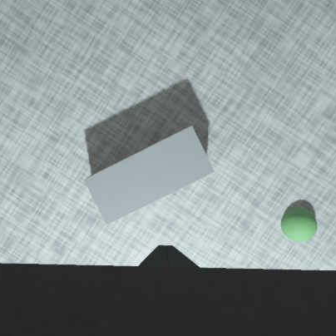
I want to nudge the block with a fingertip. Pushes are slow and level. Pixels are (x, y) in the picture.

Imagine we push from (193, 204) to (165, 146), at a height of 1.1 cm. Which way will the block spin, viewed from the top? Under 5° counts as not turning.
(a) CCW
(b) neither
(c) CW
a
